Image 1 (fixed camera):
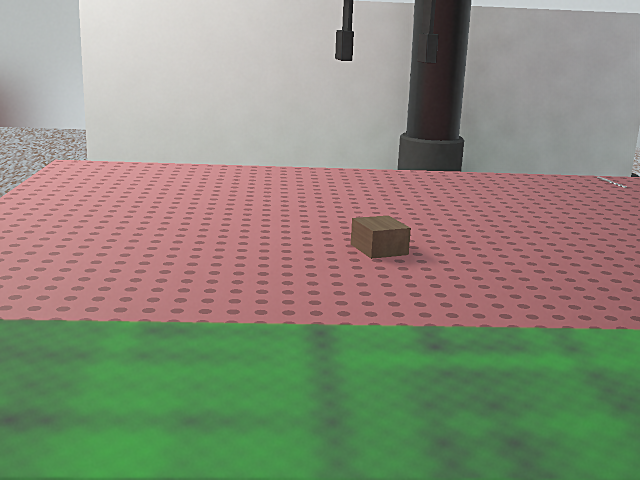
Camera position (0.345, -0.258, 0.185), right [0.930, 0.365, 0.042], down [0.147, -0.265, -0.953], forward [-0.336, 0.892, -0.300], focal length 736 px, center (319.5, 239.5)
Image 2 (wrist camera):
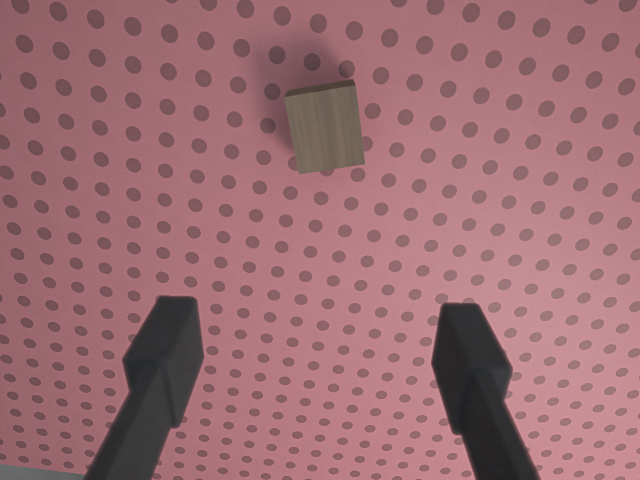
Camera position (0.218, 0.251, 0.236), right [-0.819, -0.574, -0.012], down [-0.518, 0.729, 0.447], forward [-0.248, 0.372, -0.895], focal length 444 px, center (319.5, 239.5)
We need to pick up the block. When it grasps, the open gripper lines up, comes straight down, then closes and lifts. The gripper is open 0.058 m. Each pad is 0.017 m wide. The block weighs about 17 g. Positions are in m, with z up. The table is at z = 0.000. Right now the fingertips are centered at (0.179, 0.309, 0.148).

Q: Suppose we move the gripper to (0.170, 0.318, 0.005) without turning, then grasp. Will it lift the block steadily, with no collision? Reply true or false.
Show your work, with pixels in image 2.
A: Open fingertips: (274, 185) and (380, 187)
Their height above the table: 0.005 m
Way in: clear.
Between the pads: nothing. They close 0.004 m to the side of it.
Answer: false
